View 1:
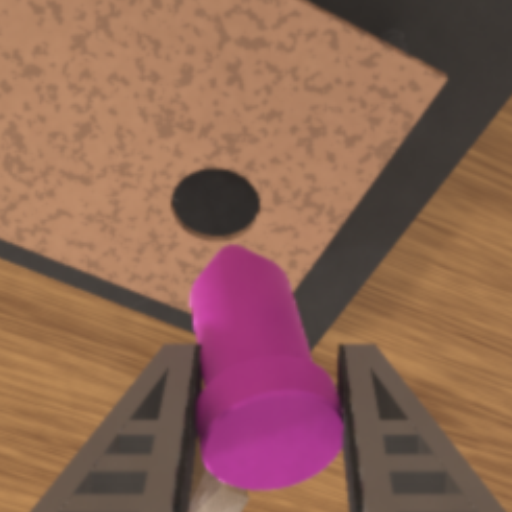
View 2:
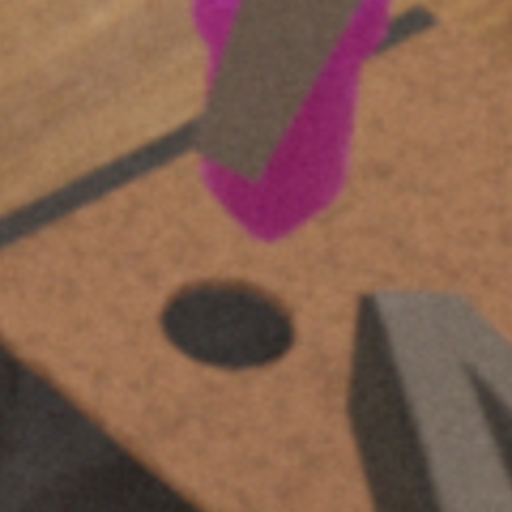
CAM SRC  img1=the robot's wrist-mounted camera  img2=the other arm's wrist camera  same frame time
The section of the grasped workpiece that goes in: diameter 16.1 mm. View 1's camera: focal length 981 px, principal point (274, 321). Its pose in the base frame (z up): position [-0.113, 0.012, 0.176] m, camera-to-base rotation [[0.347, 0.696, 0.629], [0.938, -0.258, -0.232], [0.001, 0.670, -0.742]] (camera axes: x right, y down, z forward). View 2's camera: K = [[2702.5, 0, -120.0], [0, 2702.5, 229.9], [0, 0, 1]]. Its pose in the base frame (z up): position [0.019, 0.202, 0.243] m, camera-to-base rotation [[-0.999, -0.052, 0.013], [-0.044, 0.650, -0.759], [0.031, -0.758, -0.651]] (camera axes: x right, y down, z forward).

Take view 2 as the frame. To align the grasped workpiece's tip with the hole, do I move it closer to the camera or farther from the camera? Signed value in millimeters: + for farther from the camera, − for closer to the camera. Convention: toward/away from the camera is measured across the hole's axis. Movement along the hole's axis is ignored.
4.2

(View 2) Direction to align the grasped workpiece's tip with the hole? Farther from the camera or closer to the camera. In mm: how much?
farther, 4.2 mm
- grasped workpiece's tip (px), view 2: (267, 223)
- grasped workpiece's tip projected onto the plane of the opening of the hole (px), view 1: (235, 190)
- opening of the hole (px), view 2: (227, 322)
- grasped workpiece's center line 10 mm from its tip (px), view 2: (273, 164)
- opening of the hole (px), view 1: (215, 205)

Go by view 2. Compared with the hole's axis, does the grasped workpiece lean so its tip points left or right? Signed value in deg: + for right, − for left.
2
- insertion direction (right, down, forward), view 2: [-0.03, 0.76, 0.65]
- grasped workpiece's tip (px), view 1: (231, 257)
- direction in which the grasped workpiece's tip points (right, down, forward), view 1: [-0.18, -0.66, 0.73]

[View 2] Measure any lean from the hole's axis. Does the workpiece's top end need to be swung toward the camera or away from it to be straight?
The top end needs to be swung away from the camera.

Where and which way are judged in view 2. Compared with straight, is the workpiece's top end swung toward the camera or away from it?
The top end is swung toward the camera.
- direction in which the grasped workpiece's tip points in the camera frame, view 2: [0.04, 0.64, 0.76]
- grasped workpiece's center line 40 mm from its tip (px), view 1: (274, 439)
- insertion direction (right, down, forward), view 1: [0.00, -0.67, 0.74]
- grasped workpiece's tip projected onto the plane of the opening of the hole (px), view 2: (246, 350)
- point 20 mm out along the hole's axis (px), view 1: (210, 275)

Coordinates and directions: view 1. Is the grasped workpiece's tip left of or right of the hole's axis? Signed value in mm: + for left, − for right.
-3.3

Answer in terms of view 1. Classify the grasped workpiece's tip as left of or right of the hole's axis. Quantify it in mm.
right, 3.3 mm
